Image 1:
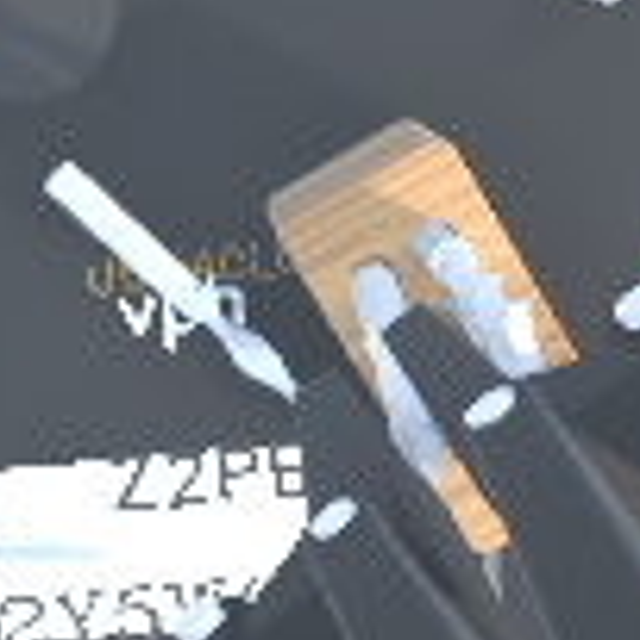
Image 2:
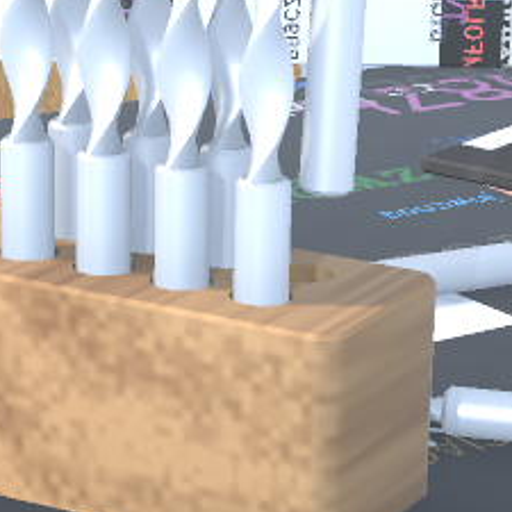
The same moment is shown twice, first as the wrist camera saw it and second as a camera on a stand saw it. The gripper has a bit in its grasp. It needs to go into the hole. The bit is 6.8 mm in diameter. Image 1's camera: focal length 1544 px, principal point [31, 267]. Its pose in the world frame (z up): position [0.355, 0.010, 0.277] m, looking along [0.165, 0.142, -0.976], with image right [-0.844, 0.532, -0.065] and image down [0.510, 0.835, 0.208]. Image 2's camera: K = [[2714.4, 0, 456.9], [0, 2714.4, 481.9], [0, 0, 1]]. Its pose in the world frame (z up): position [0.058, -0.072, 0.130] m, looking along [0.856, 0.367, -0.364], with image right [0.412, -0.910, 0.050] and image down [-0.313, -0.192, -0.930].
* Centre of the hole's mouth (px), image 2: [302, 273]

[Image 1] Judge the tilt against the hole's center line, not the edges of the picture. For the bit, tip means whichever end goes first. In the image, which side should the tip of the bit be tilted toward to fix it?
Left
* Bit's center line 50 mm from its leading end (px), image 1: [406, 385]
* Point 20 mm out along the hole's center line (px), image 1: [394, 308]

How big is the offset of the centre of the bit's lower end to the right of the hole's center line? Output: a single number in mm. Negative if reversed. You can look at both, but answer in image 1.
-2.0

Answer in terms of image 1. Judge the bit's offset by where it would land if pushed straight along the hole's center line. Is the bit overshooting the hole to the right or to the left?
left
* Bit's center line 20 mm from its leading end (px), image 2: [336, 30]
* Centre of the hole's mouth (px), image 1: [374, 279]
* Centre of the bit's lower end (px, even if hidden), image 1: [372, 283]
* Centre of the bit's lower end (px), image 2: [325, 192]
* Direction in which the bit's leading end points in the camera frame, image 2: [-0.08, 0.95, 0.30]
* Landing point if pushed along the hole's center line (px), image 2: [322, 275]
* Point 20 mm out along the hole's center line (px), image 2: [307, 117]
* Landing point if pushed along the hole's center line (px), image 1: [362, 269]

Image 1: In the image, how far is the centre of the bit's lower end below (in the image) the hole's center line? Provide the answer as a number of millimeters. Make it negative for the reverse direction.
-1.6

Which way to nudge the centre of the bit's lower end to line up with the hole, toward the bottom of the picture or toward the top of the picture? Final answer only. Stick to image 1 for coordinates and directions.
Down

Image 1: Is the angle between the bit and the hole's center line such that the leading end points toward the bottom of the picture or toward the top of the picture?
Up

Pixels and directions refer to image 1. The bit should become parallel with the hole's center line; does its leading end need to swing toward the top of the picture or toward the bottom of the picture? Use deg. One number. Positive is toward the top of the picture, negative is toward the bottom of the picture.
-2.3

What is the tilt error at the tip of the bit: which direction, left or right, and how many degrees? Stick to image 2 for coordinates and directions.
Left, 1.9°

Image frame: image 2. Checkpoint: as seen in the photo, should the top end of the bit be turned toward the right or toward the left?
left
